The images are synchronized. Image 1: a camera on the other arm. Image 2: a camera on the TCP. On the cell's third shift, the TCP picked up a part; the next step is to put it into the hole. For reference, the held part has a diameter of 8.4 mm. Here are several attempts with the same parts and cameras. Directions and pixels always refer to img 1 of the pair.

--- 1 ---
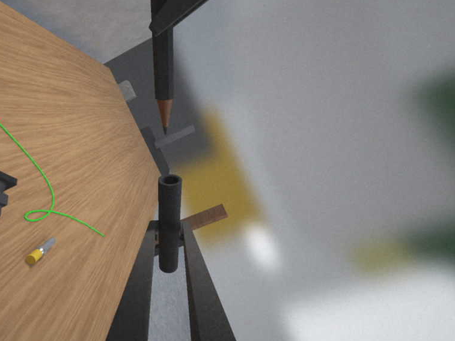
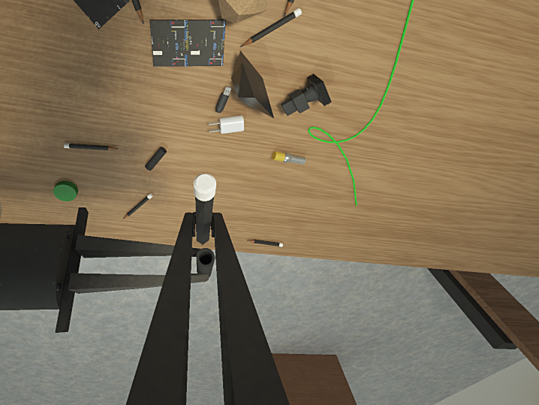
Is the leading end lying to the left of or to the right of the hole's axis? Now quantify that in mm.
Left, 2.6 mm
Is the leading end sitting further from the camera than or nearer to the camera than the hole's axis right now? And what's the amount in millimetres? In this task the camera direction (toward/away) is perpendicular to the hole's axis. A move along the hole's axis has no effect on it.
Nearer, 2.5 mm
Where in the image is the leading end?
(165, 134)
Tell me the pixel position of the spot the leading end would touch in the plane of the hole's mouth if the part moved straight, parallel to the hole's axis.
(165, 181)

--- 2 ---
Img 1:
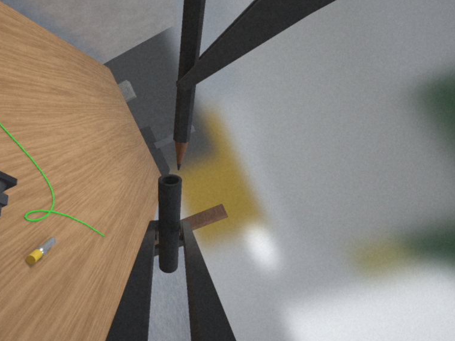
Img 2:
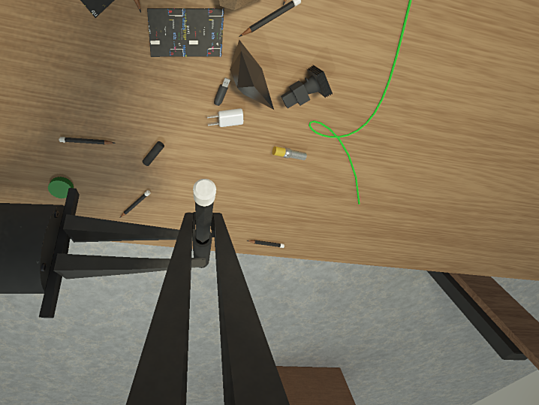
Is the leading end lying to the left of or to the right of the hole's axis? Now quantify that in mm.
Right, 4.5 mm
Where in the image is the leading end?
(178, 170)
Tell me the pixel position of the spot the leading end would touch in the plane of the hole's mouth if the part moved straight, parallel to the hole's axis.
(178, 179)

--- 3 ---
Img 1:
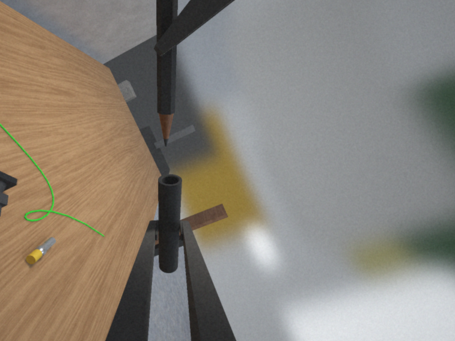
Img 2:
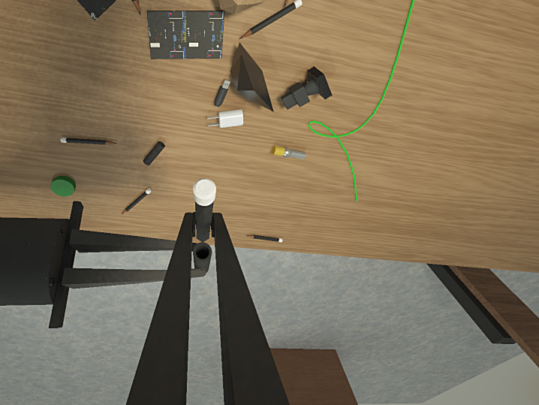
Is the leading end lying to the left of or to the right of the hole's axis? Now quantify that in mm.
Left, 2.5 mm
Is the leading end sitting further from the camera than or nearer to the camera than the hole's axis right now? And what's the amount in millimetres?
Nearer, 0.1 mm
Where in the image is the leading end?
(165, 146)
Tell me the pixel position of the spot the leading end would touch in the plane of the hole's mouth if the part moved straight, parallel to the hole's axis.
(165, 179)

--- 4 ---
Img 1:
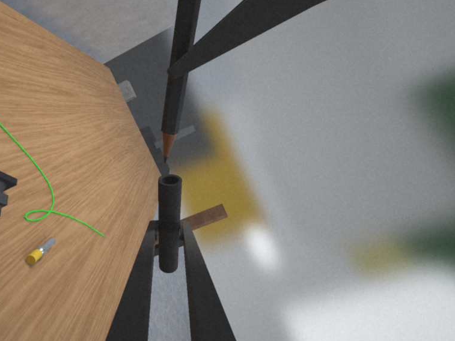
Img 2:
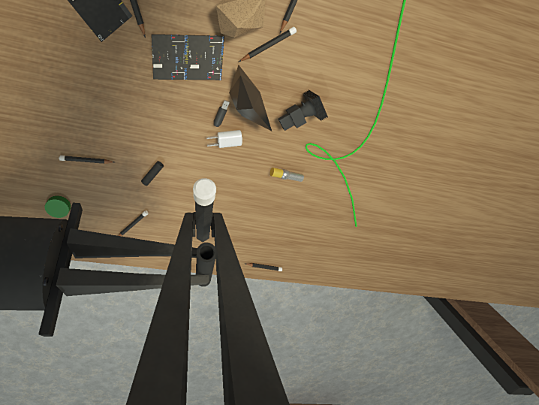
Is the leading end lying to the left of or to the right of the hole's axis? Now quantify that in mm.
Left, 2.9 mm
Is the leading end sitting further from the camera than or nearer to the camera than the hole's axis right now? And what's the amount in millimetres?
Nearer, 3.0 mm
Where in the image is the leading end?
(164, 163)
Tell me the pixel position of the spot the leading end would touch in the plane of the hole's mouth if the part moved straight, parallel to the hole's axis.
(164, 182)

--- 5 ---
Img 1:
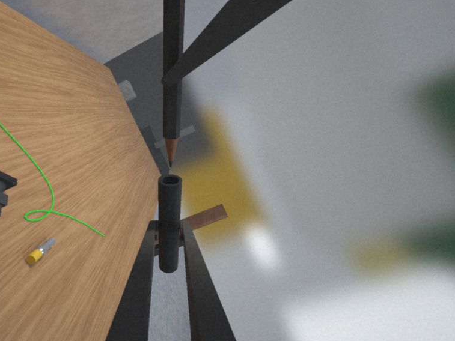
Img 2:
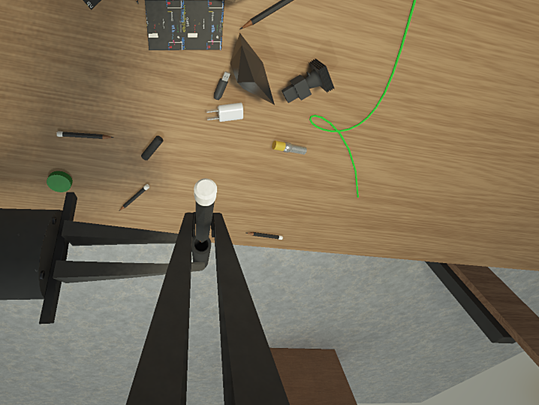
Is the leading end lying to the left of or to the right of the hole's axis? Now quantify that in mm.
Right, 0.2 mm
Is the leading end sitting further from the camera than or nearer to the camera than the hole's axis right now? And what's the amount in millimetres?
Further, 0.2 mm
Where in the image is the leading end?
(170, 167)
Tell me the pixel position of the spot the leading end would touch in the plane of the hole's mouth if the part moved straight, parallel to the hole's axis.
(170, 179)
